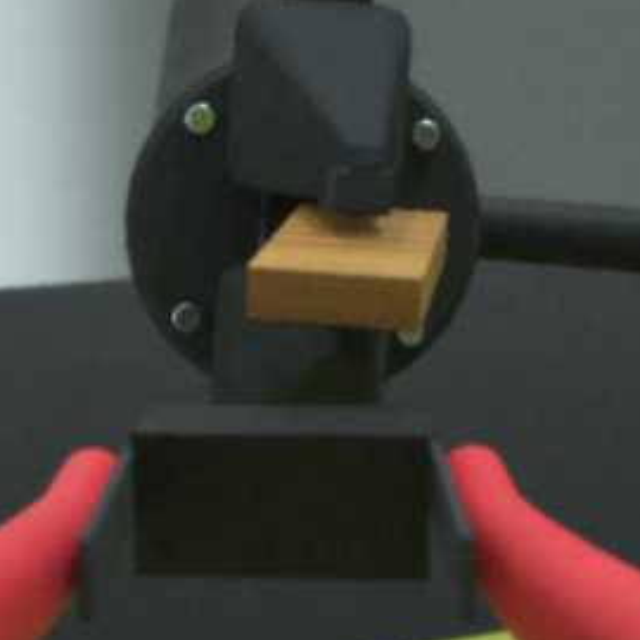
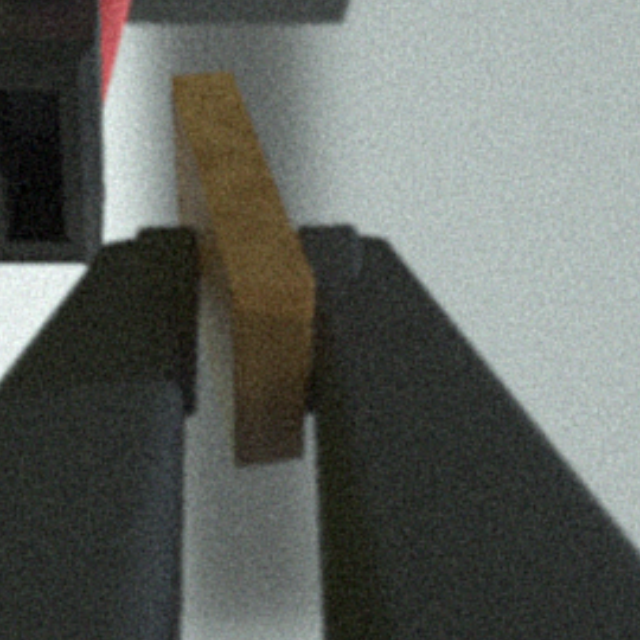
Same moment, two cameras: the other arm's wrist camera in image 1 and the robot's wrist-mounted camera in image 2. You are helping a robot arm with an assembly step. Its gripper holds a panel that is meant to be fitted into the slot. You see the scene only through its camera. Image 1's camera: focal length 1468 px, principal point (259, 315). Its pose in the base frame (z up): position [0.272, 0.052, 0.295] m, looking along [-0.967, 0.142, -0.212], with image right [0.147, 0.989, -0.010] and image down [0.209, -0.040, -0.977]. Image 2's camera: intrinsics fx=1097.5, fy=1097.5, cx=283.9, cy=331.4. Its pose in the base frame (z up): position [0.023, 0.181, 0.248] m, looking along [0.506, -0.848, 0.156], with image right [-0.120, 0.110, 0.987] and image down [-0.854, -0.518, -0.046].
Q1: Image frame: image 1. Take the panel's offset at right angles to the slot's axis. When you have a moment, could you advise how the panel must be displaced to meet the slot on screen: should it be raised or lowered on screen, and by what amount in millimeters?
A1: Lowered, 19.6 mm

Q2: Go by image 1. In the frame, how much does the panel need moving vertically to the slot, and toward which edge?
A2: 19.6 mm, toward the bottom edge

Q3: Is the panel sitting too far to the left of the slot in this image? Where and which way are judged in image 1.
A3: No

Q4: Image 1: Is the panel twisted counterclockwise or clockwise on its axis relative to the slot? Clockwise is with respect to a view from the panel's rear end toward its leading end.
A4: Counterclockwise

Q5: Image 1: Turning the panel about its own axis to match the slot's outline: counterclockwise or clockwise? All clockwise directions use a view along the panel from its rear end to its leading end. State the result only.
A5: Clockwise

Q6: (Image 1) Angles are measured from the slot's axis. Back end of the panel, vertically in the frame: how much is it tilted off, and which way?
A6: 6.9°, up

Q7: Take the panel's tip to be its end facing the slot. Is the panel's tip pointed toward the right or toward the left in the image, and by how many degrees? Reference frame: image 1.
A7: Toward the left, 5.8°

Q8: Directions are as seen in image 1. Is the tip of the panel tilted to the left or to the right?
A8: The tip is tilted to the left.
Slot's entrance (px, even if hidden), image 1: (291, 465)
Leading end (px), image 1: (333, 298)
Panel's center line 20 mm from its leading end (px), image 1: (356, 259)
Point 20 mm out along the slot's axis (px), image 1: (302, 427)
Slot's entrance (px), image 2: (31, 171)
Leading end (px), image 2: (203, 158)
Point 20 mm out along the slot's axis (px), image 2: (15, 288)
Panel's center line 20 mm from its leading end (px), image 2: (234, 260)
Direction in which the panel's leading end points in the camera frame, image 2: [-0.21, -0.62, 0.75]
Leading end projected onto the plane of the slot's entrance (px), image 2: (202, 139)
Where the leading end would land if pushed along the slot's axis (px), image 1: (331, 303)

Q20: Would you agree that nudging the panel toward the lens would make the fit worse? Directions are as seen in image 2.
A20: Yes
